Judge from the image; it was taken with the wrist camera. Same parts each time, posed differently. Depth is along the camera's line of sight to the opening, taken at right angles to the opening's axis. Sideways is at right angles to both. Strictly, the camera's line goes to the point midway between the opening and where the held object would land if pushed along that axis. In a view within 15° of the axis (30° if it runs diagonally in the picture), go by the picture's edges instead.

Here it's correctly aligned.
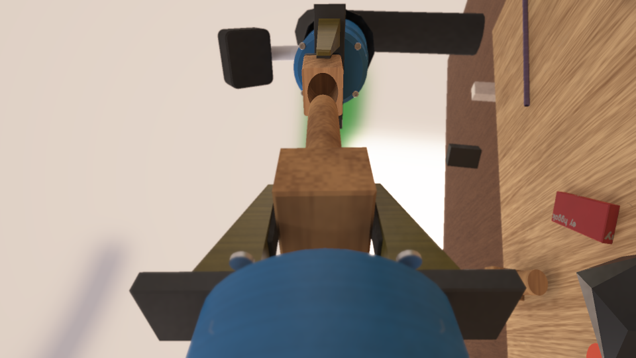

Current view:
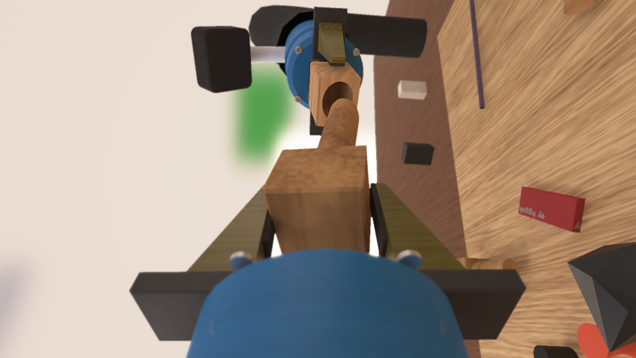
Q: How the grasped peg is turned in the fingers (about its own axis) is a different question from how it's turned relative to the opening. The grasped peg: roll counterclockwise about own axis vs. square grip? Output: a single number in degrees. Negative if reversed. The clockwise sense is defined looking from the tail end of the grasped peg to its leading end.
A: 7.2

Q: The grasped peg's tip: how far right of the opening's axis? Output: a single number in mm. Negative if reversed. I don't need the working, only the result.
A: -1.3

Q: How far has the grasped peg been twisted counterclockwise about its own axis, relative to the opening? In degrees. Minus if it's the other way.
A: 11.9
